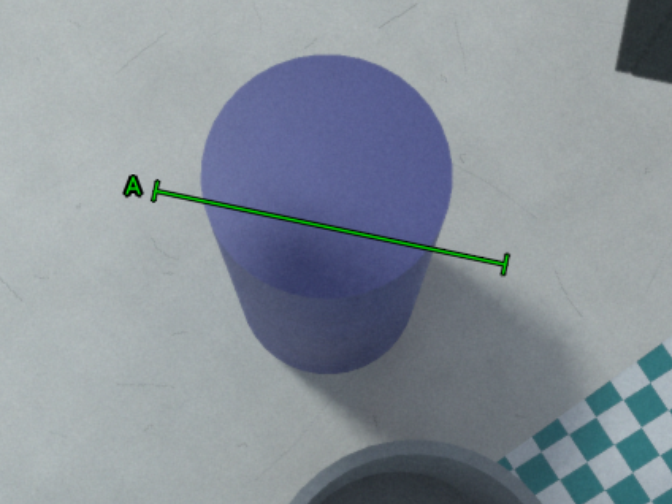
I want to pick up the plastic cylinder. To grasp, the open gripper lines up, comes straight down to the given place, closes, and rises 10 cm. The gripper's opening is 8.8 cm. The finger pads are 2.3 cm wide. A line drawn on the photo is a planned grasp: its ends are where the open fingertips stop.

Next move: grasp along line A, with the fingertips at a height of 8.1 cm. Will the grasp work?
Yes
